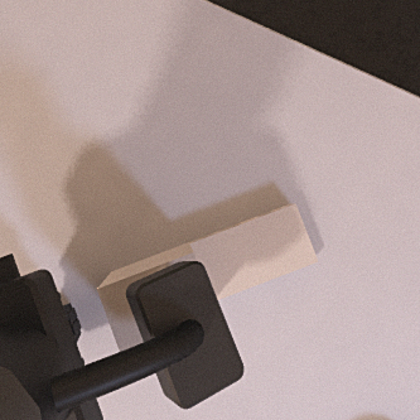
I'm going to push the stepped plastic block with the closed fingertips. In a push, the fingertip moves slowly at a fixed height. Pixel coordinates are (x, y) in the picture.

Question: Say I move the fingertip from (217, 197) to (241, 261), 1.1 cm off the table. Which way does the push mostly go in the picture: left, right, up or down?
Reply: down

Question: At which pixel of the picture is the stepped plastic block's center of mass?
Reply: (180, 284)

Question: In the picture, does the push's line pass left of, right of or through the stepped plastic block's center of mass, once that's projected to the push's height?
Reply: Right of it

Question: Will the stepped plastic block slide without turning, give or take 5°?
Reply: No.
